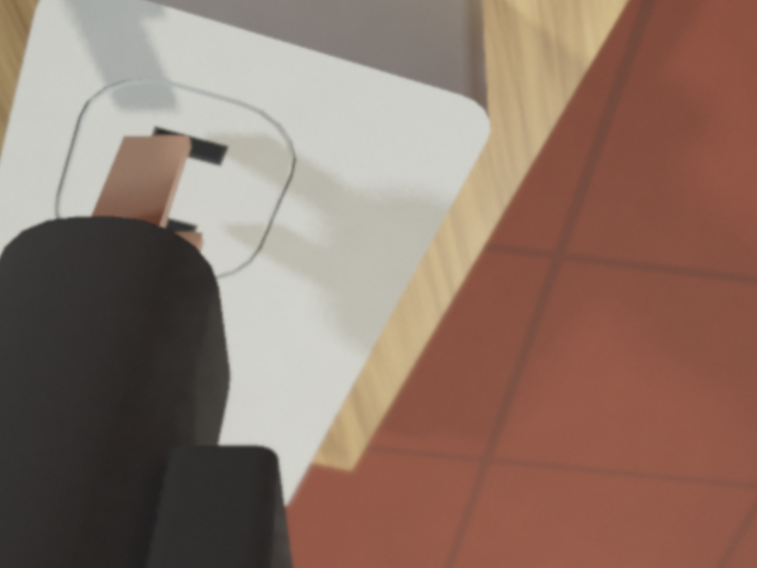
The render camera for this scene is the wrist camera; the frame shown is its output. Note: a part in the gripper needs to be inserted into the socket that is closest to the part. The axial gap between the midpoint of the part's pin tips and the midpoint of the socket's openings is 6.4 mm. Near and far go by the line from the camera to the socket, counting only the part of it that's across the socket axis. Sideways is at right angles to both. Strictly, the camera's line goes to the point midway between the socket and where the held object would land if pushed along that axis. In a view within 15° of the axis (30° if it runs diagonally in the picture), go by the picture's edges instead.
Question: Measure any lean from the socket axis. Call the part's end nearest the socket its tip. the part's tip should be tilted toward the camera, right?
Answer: yes

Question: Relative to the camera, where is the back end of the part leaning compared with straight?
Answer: Toward the camera

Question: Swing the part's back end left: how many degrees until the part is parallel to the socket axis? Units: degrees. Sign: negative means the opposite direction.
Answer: -0.9

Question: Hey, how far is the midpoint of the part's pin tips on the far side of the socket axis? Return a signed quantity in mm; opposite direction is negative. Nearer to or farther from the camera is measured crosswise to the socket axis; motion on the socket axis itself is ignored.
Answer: -6.3

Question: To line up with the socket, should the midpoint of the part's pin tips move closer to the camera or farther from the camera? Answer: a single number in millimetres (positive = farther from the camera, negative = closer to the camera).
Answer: 6.3

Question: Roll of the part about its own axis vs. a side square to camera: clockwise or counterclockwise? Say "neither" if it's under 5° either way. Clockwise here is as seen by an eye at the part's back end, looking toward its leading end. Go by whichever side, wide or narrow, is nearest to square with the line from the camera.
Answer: counterclockwise

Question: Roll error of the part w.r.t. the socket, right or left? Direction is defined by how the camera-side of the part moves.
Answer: left
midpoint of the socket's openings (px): (173, 187)
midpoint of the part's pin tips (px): (165, 188)
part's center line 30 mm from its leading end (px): (75, 459)
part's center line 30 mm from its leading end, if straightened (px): (78, 471)
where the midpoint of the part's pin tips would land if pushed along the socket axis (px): (179, 144)
